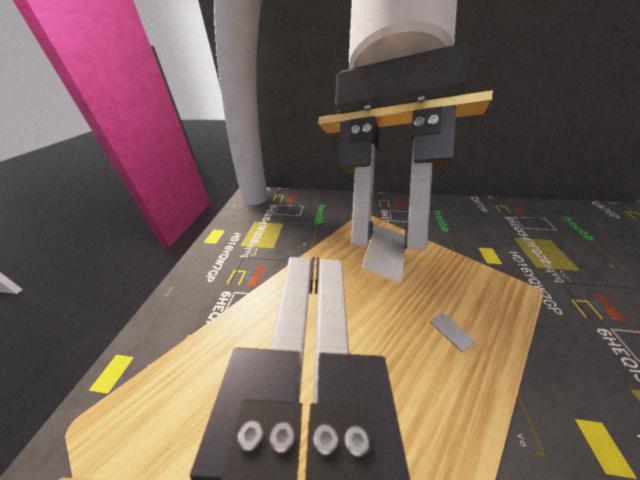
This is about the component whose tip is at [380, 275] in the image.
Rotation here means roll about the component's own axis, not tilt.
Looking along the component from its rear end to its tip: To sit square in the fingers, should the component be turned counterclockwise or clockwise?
clockwise
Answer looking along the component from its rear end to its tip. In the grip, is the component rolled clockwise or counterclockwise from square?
counterclockwise
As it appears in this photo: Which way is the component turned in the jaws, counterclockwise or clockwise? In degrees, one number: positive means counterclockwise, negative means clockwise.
-23
